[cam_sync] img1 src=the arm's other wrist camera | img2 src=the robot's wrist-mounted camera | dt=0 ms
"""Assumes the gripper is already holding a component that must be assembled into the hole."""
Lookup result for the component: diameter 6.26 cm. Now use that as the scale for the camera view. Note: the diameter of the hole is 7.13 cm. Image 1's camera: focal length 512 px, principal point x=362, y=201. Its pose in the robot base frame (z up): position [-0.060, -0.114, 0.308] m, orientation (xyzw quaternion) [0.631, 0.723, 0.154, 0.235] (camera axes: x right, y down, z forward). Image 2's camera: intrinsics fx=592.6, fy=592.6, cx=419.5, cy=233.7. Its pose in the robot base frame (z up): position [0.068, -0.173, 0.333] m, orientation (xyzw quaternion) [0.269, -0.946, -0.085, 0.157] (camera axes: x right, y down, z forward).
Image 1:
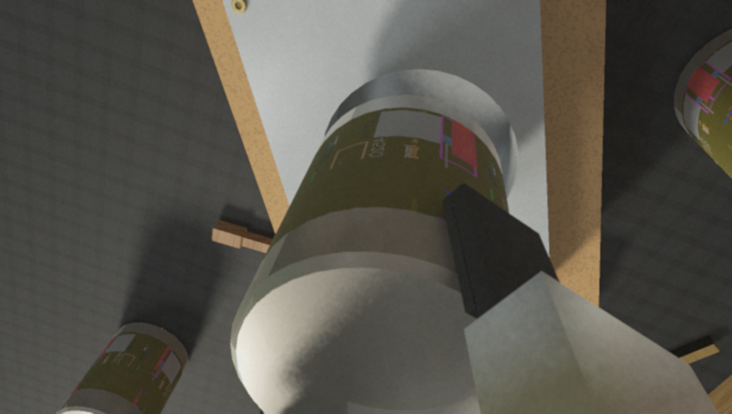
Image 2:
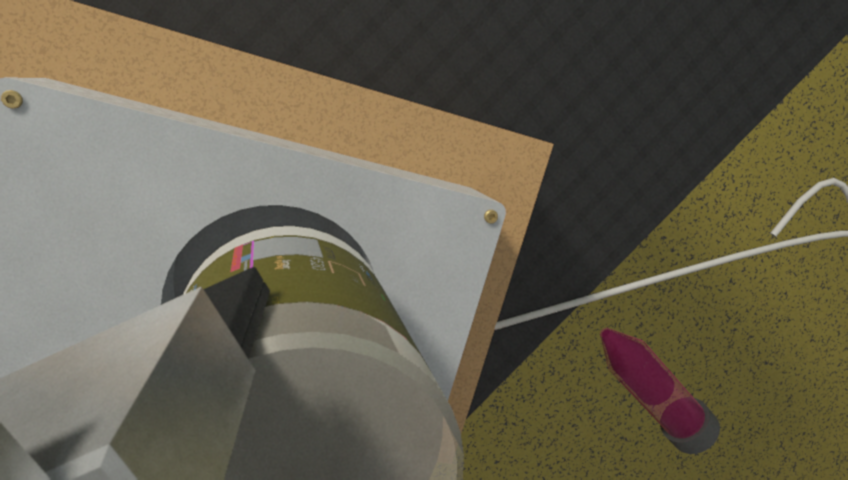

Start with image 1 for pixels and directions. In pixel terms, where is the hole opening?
x=417, y=165
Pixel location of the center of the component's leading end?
x=406, y=181
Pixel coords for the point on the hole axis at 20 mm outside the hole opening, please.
x=413, y=192
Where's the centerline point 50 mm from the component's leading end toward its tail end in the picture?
x=391, y=277
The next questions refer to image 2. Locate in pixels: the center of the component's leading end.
x=286, y=322
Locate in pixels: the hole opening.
x=274, y=308
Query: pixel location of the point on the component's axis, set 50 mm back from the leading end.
x=294, y=405
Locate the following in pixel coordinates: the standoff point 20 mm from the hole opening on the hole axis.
x=276, y=332
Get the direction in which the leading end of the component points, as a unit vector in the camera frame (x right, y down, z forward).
[-0.25, -0.24, 0.94]
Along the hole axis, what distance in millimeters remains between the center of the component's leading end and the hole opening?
16.7 mm
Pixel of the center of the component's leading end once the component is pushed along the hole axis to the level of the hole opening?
x=284, y=303
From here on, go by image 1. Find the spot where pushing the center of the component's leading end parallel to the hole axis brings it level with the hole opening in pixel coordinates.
x=409, y=159
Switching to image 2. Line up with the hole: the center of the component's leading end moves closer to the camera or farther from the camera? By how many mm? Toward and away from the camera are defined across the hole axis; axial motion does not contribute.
Farther, 1.4 mm
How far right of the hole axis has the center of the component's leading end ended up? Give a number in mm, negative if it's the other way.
+3.3
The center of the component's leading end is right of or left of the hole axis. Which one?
Right
